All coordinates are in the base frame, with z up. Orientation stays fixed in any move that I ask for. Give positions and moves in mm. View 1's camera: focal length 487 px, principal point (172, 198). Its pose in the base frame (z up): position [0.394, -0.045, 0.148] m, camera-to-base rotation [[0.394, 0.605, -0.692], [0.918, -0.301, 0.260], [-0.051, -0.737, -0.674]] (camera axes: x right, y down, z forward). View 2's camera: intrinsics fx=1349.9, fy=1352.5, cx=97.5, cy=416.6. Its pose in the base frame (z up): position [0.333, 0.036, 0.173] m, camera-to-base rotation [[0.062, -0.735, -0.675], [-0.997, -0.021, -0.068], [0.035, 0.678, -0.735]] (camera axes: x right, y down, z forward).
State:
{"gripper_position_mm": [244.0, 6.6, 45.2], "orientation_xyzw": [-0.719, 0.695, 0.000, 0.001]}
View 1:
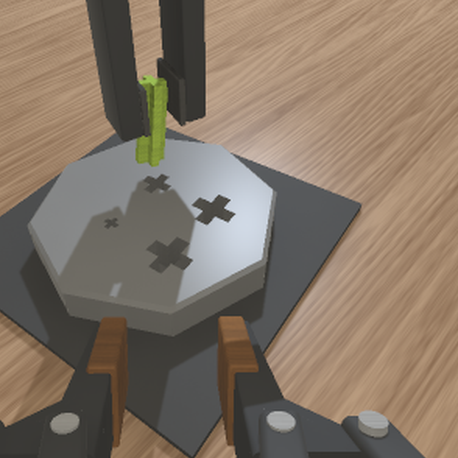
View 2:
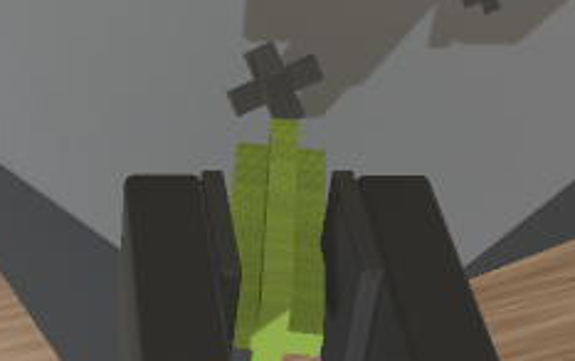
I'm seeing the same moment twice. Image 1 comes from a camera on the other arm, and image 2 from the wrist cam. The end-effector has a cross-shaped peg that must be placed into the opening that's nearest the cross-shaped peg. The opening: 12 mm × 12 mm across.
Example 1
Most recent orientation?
[-0.719, 0.695, 0.000, 0.001]
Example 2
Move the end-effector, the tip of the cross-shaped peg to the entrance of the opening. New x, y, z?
[249.1, 6.8, 36.4]
